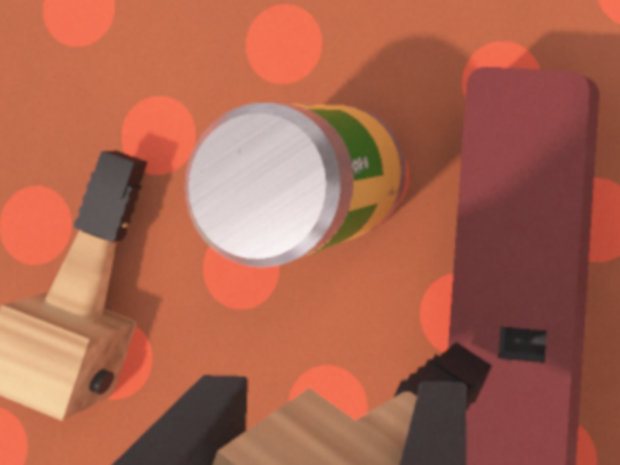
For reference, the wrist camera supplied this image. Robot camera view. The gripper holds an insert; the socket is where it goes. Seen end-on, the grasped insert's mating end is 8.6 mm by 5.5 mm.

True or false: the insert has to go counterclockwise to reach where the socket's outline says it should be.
True.

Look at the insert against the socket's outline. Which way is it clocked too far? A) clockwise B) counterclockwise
A

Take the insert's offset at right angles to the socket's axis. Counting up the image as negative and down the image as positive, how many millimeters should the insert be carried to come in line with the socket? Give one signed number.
-2 mm

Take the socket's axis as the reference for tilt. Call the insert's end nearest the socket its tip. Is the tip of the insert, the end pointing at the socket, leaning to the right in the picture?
Yes

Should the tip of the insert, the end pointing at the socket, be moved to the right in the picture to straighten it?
No

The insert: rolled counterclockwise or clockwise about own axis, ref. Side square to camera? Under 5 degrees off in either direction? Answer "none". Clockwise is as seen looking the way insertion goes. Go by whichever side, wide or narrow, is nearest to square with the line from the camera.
Counterclockwise

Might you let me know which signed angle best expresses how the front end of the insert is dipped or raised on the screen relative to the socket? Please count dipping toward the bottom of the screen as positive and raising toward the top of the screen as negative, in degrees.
-9°
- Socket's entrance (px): (522, 344)
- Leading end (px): (469, 364)
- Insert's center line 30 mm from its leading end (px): (381, 444)
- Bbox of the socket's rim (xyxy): [497, 326, 547, 363]
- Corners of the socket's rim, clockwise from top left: (500, 326), (547, 330), (544, 363), (497, 358)
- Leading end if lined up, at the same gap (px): (515, 355)
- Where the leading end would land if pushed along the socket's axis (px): (479, 353)
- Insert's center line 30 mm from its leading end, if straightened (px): (424, 418)
